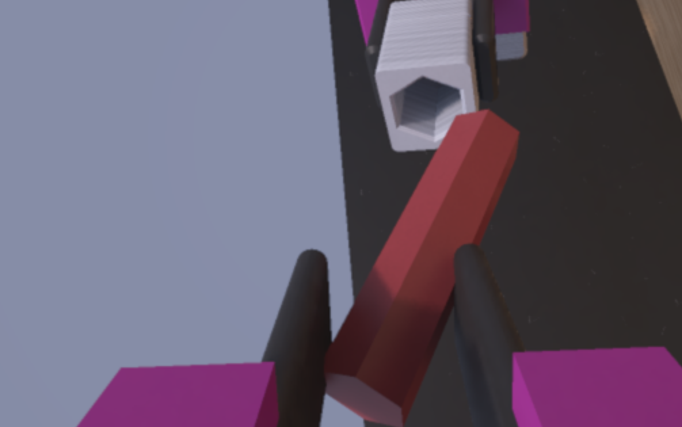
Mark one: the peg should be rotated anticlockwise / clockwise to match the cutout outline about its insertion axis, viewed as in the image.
anticlockwise

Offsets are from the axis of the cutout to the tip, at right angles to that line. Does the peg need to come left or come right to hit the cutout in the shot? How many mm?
Left, 13.7 mm

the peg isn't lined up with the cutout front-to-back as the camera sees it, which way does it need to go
back, away from the camera

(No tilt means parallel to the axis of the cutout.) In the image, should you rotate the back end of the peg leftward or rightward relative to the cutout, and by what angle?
Rightward, 19°

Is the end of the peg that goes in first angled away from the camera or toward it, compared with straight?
toward

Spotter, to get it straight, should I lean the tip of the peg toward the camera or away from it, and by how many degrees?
Away from the camera, 5°
